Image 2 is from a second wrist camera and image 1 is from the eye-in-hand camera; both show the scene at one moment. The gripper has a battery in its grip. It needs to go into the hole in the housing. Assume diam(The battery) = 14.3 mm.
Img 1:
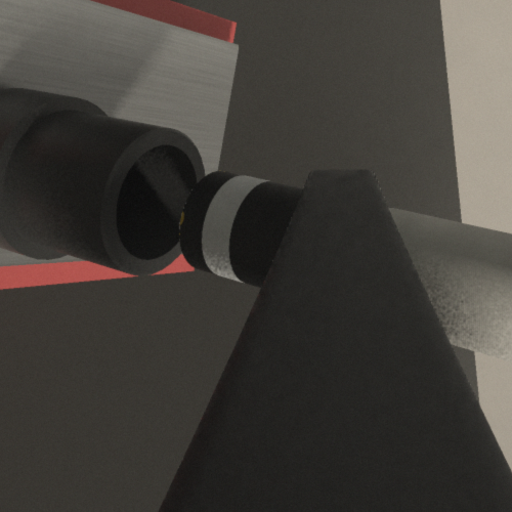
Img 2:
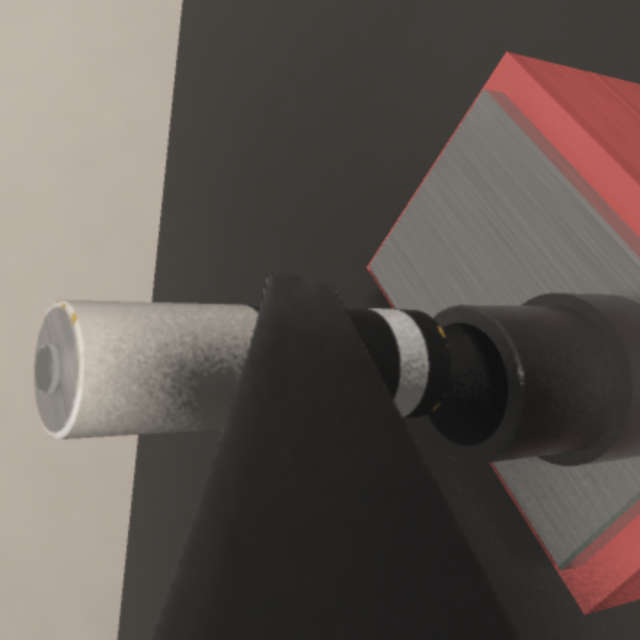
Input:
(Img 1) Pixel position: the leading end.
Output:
(210, 219)
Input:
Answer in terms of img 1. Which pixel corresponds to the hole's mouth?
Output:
(159, 202)
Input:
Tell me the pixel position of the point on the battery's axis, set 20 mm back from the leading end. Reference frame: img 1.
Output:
(330, 250)
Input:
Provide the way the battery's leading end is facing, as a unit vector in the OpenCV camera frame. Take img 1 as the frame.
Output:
[-0.86, -0.14, 0.48]
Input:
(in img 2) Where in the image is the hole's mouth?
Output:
(461, 383)
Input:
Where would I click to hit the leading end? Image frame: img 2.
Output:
(415, 362)
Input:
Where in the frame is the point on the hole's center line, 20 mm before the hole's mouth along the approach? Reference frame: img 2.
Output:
(346, 390)
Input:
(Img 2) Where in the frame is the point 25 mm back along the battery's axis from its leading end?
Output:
(258, 365)
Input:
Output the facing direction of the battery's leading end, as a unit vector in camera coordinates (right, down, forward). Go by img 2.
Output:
[0.83, 0.08, 0.55]
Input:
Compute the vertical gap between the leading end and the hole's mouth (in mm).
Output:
7.3
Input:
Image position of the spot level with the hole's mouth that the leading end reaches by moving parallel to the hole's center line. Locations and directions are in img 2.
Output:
(454, 361)
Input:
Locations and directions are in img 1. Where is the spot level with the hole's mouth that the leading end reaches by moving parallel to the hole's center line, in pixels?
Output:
(171, 209)
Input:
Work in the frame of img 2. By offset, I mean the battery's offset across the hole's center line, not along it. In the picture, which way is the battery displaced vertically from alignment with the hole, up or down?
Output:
Up
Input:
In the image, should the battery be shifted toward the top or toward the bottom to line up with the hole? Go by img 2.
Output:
Toward the bottom
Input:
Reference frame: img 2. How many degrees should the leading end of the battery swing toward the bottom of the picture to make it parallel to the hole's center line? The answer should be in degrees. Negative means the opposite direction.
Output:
-1
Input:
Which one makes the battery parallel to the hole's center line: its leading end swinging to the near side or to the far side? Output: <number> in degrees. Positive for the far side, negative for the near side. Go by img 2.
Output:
0
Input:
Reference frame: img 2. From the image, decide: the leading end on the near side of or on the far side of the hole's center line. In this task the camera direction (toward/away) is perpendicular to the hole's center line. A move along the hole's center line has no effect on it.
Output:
far side
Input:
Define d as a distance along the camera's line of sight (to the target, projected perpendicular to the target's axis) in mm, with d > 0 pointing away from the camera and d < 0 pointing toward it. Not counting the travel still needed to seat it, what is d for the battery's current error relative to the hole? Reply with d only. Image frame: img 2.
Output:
1.0
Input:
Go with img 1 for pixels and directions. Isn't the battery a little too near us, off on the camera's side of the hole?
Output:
No
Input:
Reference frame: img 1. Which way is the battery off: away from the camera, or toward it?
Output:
away
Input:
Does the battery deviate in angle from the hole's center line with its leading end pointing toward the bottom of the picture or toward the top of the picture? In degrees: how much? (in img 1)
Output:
0°
